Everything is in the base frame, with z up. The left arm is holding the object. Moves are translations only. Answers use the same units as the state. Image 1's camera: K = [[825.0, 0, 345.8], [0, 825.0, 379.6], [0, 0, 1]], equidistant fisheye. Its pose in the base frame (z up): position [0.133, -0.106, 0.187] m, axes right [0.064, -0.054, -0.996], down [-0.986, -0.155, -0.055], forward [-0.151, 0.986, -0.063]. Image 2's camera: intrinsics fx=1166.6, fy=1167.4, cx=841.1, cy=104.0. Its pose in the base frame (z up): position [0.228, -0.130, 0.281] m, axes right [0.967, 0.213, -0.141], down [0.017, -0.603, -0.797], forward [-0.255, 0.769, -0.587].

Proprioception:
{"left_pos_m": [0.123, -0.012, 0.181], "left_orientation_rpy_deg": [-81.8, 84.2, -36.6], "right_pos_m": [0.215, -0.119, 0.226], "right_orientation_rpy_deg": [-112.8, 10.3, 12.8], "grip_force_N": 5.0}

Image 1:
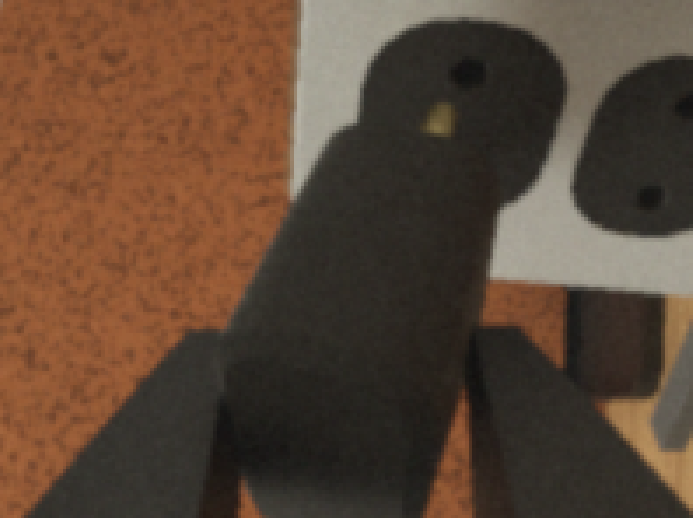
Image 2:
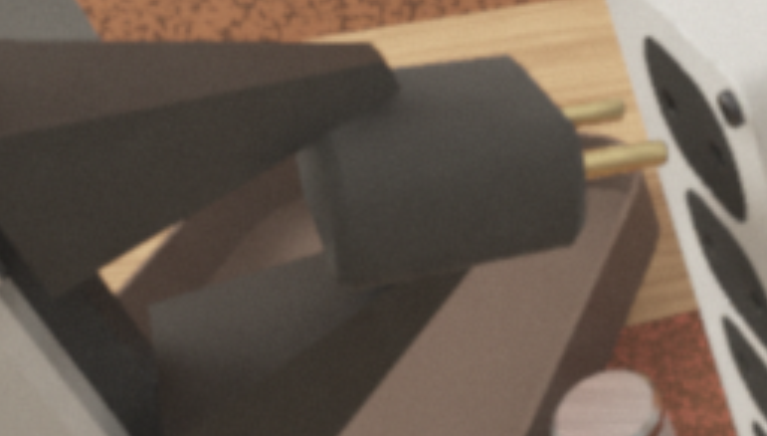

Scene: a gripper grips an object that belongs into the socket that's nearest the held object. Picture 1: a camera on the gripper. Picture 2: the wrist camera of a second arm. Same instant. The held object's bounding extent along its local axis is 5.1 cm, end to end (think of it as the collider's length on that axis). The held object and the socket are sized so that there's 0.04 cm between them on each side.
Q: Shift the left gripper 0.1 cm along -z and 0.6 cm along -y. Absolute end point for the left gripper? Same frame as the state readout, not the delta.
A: [0.123, -0.018, 0.180]
